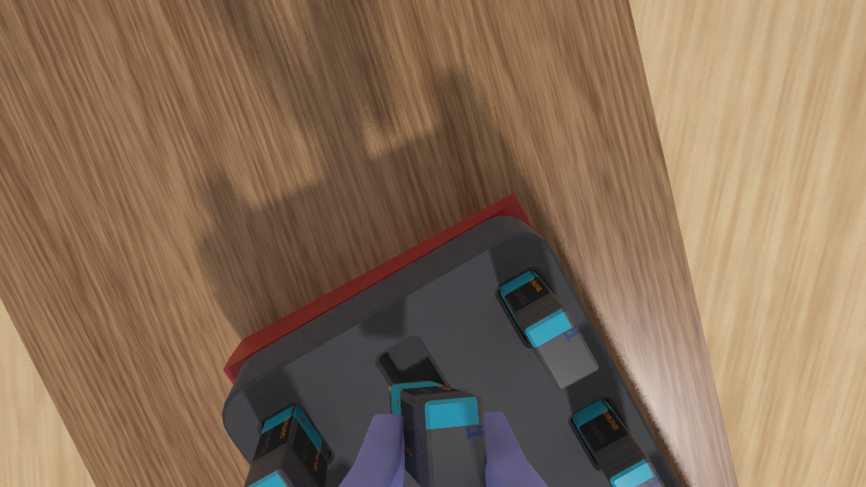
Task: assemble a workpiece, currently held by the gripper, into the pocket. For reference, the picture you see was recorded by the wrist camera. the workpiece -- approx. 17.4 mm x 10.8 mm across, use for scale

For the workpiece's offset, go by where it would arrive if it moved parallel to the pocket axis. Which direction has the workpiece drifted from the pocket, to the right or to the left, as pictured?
It has drifted to the left.
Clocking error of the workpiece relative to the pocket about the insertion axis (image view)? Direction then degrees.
CW 28.6 deg
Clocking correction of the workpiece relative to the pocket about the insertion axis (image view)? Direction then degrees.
CCW 28.6 deg
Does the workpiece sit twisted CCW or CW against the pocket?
It sits twisted 28.6° CW.
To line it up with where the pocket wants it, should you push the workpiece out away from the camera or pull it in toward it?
Pull in
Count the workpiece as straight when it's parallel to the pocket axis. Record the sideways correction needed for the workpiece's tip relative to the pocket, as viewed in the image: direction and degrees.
Right, 9.9°
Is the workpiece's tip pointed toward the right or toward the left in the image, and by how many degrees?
Toward the left, 9.9°
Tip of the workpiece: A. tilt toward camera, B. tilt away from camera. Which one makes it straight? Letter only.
A
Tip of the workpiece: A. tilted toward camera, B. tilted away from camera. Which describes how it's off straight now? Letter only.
B
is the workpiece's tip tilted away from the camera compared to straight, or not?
yes
